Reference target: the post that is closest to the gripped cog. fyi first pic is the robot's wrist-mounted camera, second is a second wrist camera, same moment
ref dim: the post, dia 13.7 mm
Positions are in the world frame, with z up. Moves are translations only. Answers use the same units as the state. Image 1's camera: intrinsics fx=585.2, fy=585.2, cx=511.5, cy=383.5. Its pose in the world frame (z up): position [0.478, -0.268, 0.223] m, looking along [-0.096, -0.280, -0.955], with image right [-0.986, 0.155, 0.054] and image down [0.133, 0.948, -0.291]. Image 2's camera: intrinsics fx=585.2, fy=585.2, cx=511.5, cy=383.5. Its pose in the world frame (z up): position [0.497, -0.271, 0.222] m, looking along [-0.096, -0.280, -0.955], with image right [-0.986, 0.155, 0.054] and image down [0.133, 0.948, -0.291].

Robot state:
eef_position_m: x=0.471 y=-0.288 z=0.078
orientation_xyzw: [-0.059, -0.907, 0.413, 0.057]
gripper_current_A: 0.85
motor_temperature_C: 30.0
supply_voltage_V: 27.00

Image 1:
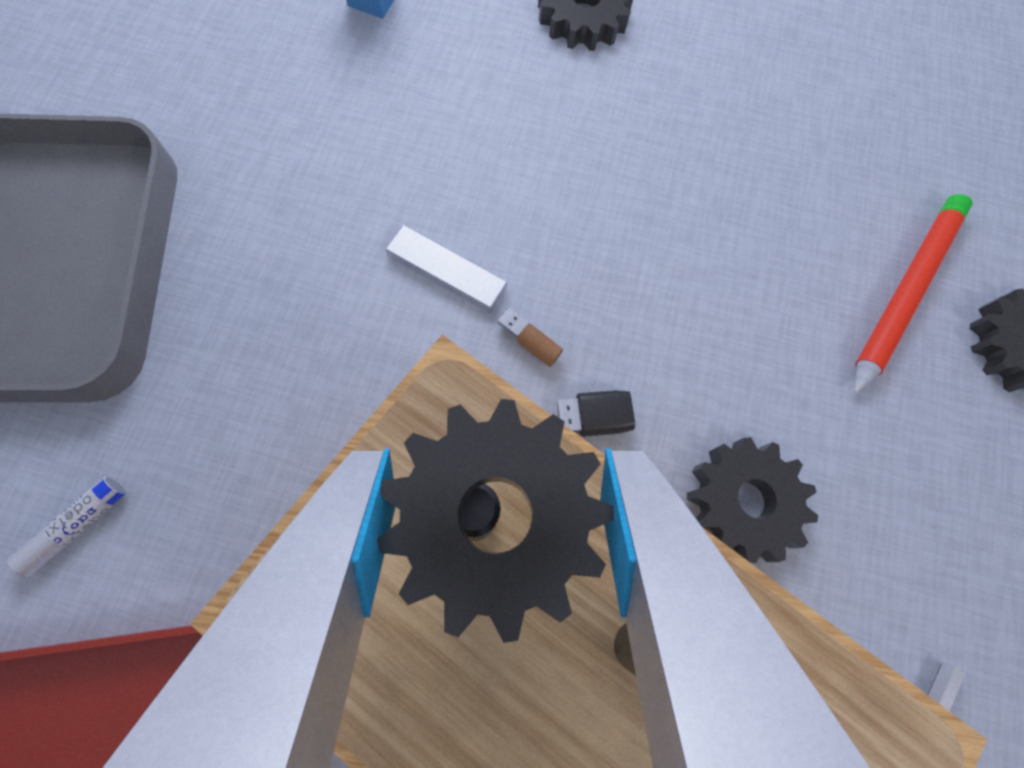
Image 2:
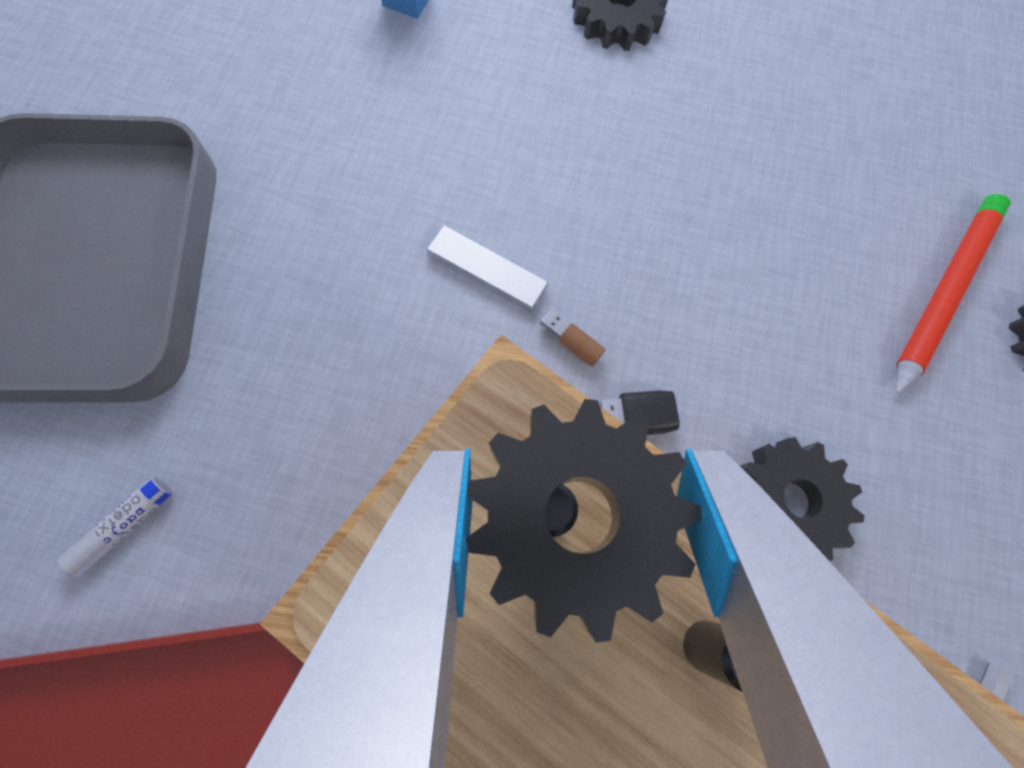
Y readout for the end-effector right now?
-0.288 m

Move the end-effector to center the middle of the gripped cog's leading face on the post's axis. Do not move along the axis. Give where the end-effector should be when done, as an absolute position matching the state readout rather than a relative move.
x=0.476 y=-0.291 z=0.078

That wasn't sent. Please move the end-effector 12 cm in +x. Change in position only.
x=0.120 y=0.000 z=0.000
